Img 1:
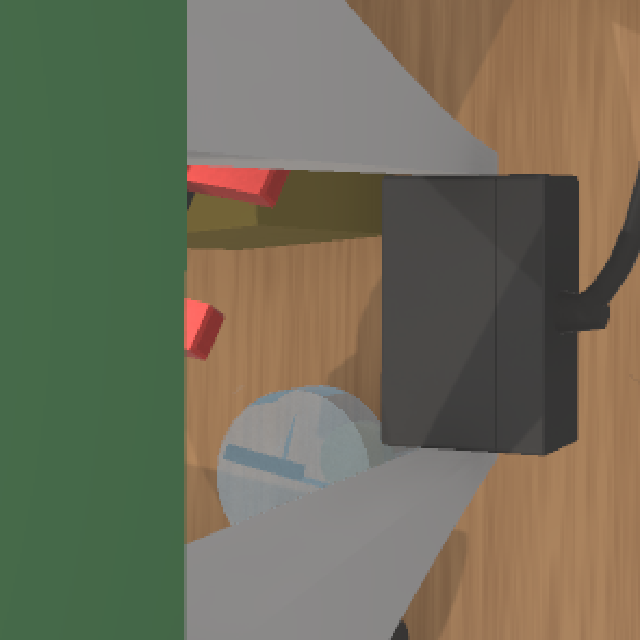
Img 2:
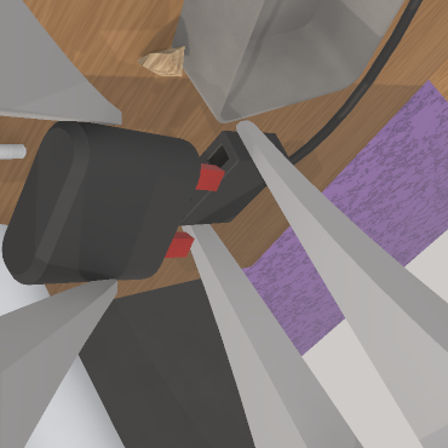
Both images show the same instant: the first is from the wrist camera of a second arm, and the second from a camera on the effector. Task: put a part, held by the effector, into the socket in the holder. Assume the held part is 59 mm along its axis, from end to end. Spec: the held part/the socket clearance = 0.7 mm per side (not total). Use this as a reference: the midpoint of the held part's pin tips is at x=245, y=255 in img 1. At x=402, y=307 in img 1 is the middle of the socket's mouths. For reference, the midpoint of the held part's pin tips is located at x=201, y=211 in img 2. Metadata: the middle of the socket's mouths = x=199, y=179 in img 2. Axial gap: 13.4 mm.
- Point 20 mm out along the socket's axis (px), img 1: x=279, y=303
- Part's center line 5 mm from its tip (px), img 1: x=212, y=248
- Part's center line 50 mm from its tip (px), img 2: x=67, y=203
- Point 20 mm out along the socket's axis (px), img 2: x=149, y=180
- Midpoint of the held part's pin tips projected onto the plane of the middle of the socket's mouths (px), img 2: x=234, y=210
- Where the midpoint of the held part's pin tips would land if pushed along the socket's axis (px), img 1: x=334, y=256
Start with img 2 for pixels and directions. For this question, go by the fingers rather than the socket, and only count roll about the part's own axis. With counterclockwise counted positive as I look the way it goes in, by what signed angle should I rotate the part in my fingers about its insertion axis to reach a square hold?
25°
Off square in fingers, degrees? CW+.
+25°
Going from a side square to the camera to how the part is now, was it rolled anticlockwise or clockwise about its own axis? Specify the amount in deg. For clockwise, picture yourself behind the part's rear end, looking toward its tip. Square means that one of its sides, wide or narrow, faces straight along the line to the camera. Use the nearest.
Clockwise, 27 degrees
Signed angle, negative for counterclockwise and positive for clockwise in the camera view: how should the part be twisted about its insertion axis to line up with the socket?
27°
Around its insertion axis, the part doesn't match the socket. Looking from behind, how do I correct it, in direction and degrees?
Clockwise by 27°
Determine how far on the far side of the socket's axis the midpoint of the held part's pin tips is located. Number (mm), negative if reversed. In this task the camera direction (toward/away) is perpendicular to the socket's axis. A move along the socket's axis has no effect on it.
-15.9
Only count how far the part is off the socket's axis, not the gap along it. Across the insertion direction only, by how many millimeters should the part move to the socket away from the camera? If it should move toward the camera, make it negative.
+15.9 mm
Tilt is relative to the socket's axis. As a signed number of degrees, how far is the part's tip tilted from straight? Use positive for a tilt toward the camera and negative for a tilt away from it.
-9°
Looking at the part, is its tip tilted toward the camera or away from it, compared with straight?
away
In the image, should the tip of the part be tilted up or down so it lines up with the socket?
up
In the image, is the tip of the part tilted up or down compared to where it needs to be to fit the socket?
down
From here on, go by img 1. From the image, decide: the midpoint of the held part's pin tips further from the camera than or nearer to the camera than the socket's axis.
Nearer
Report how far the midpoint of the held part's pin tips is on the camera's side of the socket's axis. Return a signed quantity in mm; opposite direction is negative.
17.5
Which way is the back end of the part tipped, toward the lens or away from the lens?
Toward the lens
